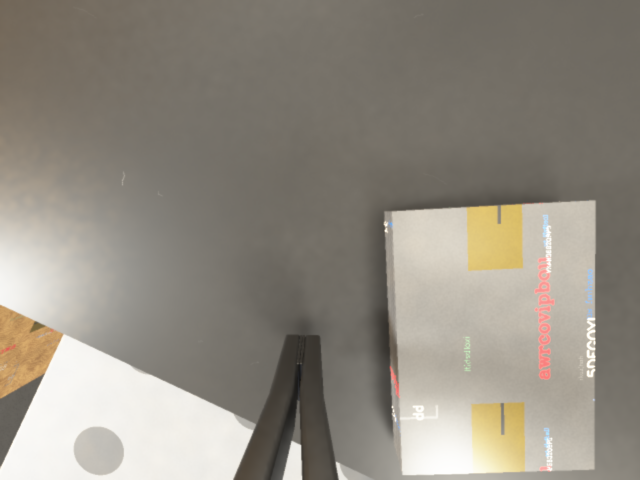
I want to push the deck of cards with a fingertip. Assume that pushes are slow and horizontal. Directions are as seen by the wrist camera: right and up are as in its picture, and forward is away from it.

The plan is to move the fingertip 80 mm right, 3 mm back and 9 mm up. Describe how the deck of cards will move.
It slides along with almost no turn.
